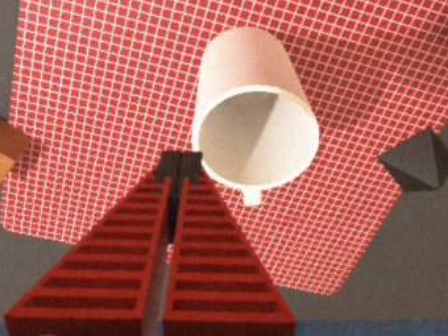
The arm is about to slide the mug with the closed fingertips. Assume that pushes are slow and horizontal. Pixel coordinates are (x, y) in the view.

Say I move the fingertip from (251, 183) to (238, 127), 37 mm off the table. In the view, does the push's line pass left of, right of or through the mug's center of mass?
Left of it

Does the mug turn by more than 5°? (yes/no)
yes
